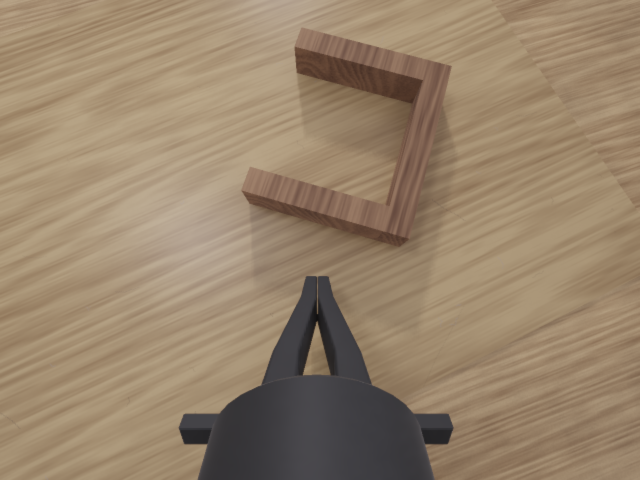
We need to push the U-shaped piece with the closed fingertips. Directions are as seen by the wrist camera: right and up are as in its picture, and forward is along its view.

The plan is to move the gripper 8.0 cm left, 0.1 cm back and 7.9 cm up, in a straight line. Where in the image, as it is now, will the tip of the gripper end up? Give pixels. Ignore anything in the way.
(174, 150)

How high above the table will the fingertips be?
3.6 cm

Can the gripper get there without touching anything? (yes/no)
yes

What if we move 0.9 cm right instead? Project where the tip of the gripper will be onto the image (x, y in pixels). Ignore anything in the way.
(332, 289)
